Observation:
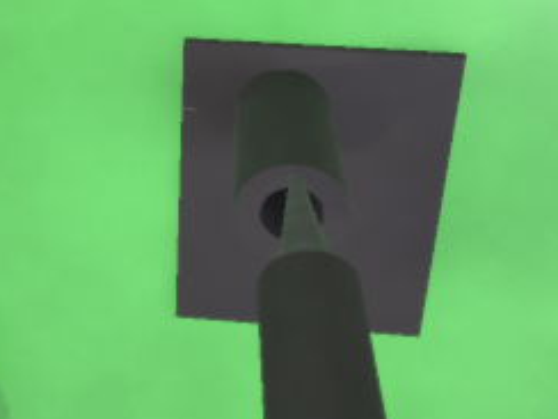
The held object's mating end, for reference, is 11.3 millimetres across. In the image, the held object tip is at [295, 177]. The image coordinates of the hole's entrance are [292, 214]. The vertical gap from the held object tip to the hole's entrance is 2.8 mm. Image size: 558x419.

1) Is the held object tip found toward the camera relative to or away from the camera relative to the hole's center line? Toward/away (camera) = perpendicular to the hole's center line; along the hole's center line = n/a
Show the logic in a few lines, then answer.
Leading end at [295, 177], hole at [292, 214]
Gap along the axis ≈ 2.8 mm
Pushed straight in, it lands at [294, 169]
Its miss has a component of 44.9 px toward the camera
Scale that way ≈ 4.04 px/mm
Offset = 44.9 / 4.04 = 11.1 mm
Answer: Toward

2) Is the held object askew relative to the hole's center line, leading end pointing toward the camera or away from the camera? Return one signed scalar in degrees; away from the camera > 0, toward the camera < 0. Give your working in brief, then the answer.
If it were straight, the held object would be seen about 35° from end-on
It's seen about 42° from end-on
Its tail end leans 42 - 35 = 7° away from the camera, so its leading end points toward the camera
Answer: -7
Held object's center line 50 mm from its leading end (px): [322, 405]
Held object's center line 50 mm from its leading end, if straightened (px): [315, 375]
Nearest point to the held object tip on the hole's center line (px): [292, 222]
